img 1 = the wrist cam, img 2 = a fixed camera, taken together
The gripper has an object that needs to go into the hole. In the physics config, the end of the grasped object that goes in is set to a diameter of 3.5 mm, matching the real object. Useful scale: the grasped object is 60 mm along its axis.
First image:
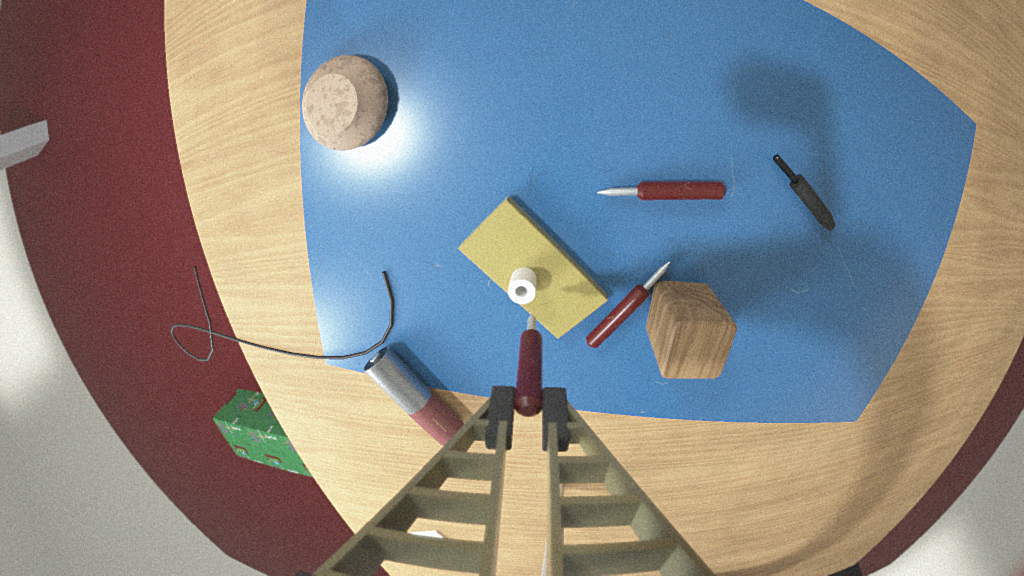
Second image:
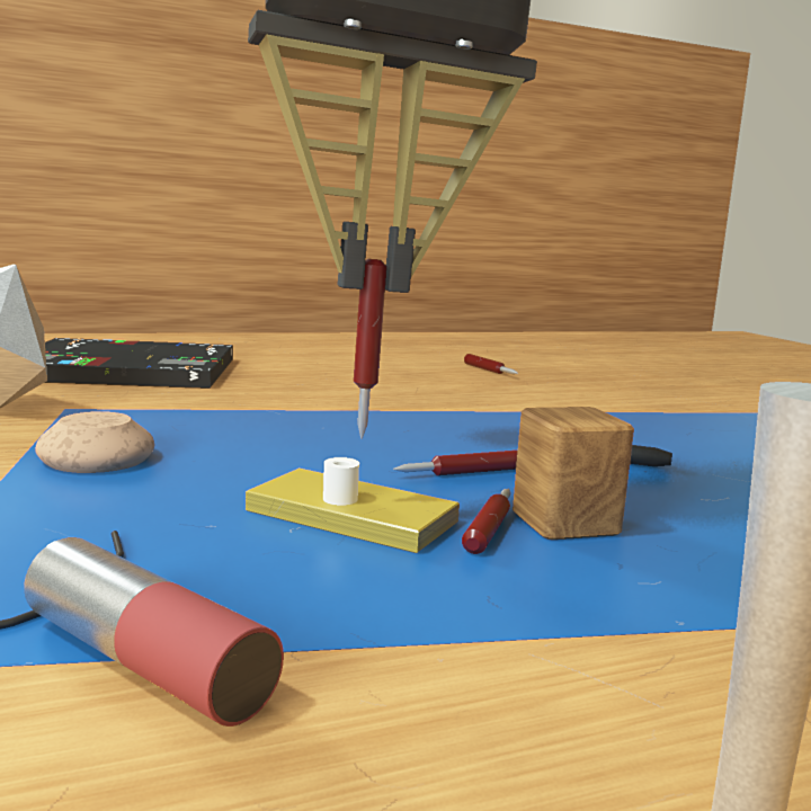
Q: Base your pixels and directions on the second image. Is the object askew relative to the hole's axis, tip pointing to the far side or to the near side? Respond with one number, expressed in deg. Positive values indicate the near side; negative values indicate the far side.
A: 3
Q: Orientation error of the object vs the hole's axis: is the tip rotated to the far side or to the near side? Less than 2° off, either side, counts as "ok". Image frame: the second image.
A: near side
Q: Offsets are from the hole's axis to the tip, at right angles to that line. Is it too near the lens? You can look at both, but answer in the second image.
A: Yes
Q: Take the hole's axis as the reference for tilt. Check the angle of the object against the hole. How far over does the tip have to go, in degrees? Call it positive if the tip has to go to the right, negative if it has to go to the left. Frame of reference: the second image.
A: +2°
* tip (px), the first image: (532, 314)
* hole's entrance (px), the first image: (521, 292)
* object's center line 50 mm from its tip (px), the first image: (529, 389)
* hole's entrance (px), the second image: (341, 462)
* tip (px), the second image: (361, 438)
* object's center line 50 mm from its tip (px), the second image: (372, 290)
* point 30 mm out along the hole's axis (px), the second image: (344, 377)
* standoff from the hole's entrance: 9.8 mm
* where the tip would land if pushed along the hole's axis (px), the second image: (360, 466)
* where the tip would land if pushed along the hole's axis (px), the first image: (533, 302)
